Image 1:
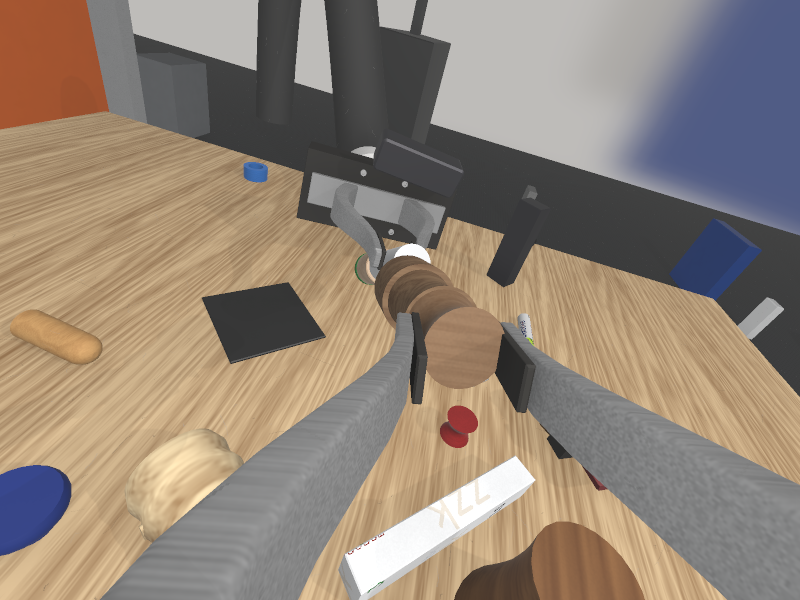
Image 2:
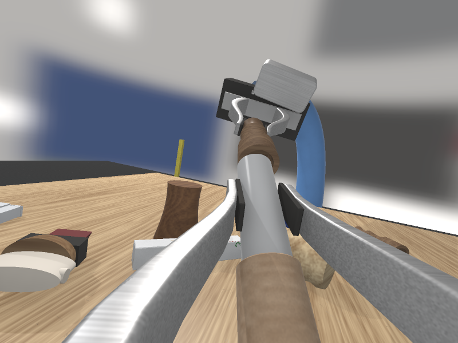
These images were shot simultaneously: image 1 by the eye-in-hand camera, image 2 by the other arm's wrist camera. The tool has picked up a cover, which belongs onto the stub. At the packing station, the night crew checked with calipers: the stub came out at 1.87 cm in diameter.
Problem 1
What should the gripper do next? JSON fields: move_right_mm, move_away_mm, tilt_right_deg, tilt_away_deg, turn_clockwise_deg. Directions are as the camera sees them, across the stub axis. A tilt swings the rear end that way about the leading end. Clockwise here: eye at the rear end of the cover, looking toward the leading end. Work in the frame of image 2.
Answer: {"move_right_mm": -2.8, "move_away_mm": -13.9, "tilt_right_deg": 0, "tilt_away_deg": -12, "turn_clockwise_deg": 0}
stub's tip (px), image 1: (412, 263)
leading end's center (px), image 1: (406, 287)
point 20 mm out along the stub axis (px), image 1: (427, 261)
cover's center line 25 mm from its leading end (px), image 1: (419, 301)
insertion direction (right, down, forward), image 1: [-0.28, -0.05, 0.96]
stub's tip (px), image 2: (254, 167)
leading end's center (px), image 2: (258, 163)
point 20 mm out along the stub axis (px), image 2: (251, 146)
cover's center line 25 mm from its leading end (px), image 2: (255, 148)
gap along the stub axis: 19 mm
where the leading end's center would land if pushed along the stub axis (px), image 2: (261, 184)
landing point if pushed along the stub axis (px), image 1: (394, 286)
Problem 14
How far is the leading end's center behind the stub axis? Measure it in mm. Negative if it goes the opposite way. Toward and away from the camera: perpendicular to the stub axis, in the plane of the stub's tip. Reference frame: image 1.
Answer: -9
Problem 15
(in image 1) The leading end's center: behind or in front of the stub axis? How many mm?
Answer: 9 mm in front
